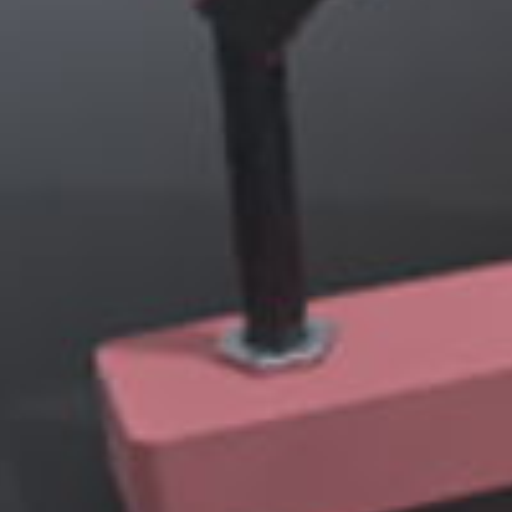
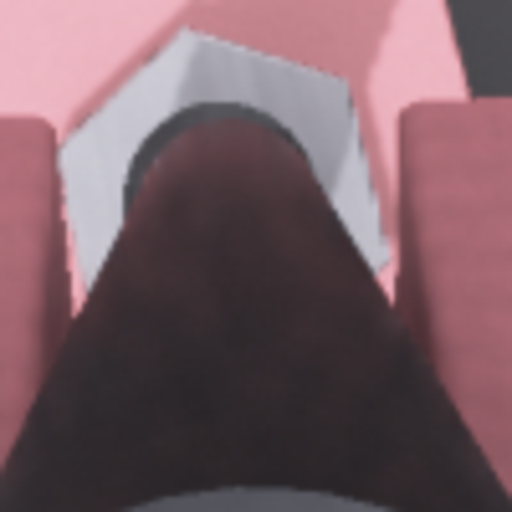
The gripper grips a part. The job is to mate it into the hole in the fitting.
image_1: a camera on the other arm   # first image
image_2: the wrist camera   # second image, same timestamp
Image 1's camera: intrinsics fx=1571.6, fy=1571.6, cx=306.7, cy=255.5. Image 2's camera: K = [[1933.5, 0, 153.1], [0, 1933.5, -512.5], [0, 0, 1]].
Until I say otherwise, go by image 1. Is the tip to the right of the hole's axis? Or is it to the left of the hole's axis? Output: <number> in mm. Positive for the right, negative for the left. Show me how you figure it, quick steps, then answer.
Tip at (275, 318), hole at (275, 335)
Gap along the axis ≈ 3.4 mm
Pushed straight in, it lands at (276, 333)
Its miss has a component of 1.6 px to the right
Scale that way ≈ 4.81 px/mm
Offset = 1.6 / 4.81 = 0.3 mm
Answer: 0.3
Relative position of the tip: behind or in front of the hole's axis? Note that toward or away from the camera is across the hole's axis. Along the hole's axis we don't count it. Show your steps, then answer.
Tip at (275, 318), hole at (275, 335)
Gap along the axis ≈ 3.4 mm
Pushed straight in, it lands at (276, 333)
Its miss has a component of 1.3 px away from the viewer
Scale that way ≈ 2.03 px/mm
Offset = 1.3 / 2.03 = 0.6 mm
Answer: Behind
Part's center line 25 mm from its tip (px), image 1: (264, 206)
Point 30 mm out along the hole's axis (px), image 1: (262, 200)
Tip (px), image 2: (230, 214)
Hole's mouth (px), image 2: (221, 205)
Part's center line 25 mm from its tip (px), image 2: (232, 254)
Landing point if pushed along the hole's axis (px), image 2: (229, 210)
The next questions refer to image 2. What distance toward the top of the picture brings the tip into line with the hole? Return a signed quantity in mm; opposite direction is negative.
0.3
